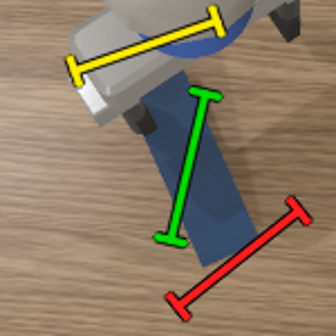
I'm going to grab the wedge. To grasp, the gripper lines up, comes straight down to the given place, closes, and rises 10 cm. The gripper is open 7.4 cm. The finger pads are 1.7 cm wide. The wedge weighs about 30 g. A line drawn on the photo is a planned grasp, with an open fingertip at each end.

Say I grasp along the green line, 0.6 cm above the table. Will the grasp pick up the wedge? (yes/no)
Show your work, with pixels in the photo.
Open fingertips: (170, 240) and (205, 93)
Way in: a finger hits the wedge at (187, 77).
Answer: no
